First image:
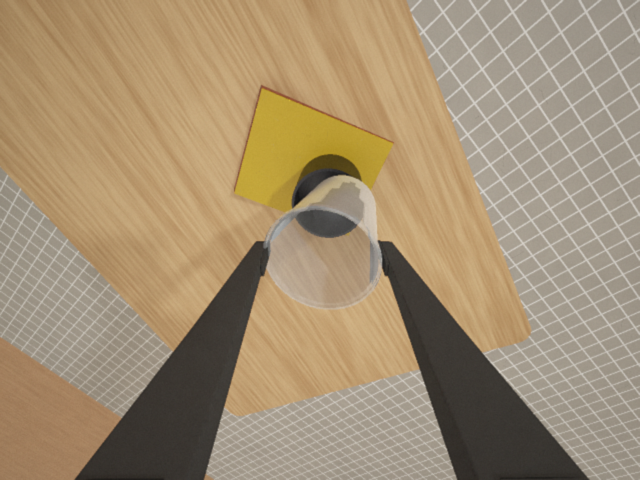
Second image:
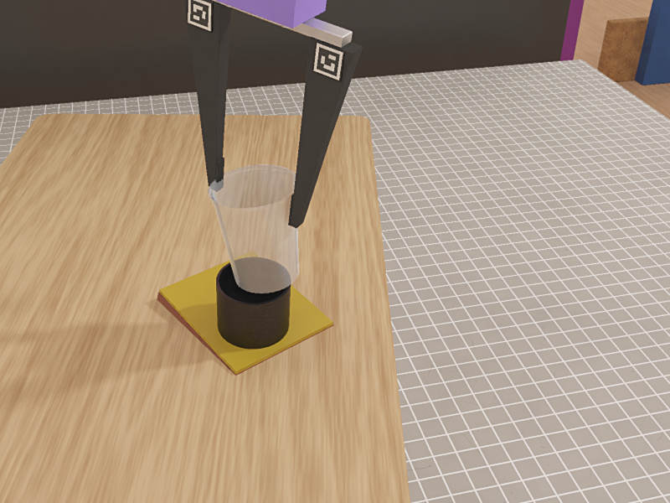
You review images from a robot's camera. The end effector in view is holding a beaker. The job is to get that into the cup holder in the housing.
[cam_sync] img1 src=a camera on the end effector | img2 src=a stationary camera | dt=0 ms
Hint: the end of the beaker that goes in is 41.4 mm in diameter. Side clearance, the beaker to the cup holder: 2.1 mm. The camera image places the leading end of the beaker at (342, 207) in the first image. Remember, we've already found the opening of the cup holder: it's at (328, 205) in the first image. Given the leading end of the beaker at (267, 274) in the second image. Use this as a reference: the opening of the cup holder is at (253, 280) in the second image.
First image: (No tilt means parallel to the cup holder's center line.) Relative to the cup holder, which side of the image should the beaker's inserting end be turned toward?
Left
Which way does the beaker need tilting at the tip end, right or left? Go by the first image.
Left
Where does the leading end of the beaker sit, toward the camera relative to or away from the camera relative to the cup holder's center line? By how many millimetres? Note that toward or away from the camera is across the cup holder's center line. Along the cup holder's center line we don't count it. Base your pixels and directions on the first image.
toward, 2 mm
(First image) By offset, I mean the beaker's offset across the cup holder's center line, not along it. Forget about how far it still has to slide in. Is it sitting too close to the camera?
Yes
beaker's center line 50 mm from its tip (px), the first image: (326, 246)
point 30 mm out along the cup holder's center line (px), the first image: (326, 224)
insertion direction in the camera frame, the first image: [0.06, -0.47, 0.88]
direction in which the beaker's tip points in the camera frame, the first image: [0.22, -0.47, 0.86]
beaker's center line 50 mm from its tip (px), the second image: (256, 207)
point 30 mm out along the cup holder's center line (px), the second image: (253, 243)
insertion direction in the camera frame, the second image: [-0.07, 0.79, 0.61]
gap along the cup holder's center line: 8 mm
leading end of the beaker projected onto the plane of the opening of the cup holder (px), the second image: (266, 283)
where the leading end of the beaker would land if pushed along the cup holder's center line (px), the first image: (342, 202)
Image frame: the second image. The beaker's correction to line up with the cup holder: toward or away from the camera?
Away
